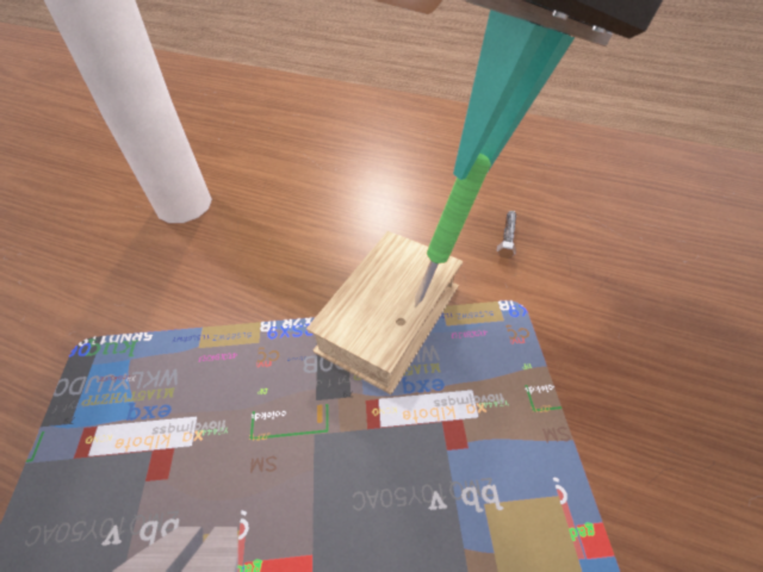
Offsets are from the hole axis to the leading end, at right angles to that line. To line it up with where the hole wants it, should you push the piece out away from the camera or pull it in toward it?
Pull in
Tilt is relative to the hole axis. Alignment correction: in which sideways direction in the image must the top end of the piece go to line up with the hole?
Left
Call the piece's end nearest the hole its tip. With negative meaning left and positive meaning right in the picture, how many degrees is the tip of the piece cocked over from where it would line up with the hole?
-17°
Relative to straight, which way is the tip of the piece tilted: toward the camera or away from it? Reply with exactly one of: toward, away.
toward
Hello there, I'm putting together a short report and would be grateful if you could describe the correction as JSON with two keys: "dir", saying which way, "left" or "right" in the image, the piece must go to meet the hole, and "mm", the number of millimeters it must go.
{"dir": "left", "mm": 8.5}
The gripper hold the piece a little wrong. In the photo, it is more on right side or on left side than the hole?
Right side
